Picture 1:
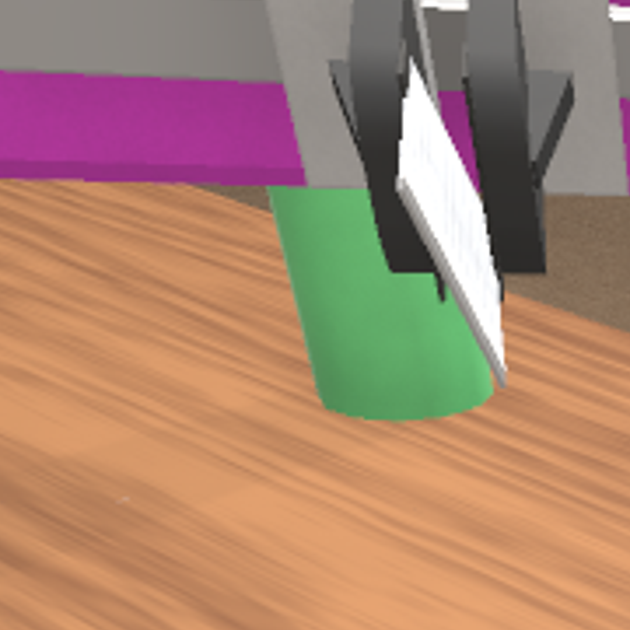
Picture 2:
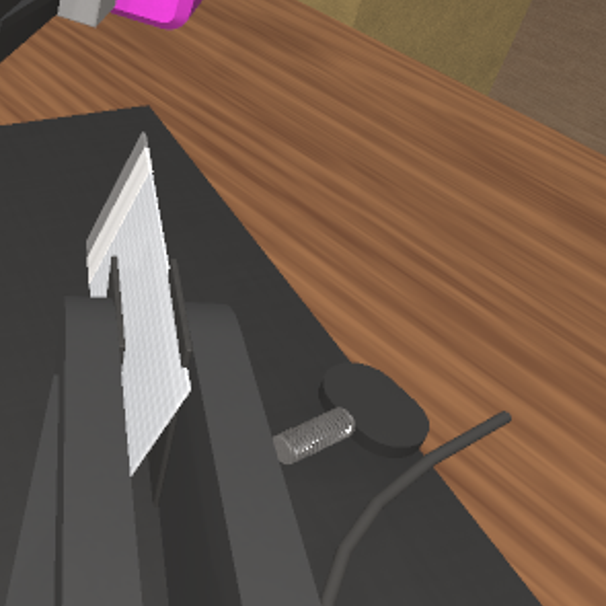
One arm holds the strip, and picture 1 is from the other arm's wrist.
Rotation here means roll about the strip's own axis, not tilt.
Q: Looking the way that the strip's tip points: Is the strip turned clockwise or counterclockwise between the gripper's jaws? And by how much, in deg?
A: 18° clockwise
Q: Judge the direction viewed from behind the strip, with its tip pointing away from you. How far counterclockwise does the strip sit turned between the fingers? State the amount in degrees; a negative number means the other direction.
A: -18
